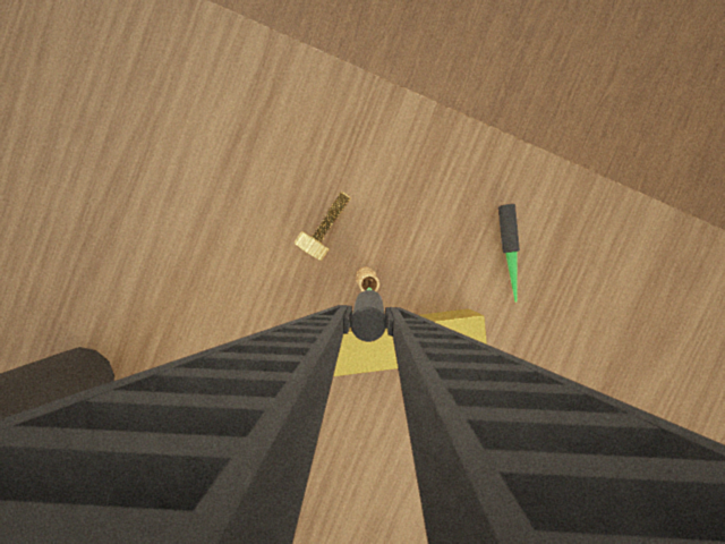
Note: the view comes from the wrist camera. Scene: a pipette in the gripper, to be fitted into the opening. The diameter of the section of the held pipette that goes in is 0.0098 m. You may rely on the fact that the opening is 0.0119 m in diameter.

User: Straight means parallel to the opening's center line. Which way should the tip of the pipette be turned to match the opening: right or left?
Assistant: Left
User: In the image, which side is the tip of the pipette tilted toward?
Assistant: Right
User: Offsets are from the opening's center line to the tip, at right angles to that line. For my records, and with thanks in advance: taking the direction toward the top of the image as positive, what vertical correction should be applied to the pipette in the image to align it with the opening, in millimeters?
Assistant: +2.9 mm
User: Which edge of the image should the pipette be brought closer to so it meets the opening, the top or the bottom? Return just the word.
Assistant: top
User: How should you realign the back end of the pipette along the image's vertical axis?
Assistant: Tilt it up
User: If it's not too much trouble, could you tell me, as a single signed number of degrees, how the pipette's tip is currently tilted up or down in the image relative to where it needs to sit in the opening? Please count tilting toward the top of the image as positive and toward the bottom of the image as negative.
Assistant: +2°
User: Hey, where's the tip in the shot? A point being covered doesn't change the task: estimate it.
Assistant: (369, 289)
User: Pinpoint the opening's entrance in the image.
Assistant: (369, 284)
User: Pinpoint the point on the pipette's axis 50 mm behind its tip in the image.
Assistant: (369, 303)
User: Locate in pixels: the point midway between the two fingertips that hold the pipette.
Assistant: (368, 312)
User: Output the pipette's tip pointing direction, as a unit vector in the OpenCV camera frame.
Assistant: [0.03, -0.10, 0.99]
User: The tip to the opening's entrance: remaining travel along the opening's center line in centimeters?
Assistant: Unclear when looking along the axis: roughly 0.10 to 2.30 cm. A look from the side would help.
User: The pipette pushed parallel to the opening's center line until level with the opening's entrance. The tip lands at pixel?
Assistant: (369, 288)
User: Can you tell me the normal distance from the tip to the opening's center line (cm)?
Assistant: 0.29 cm
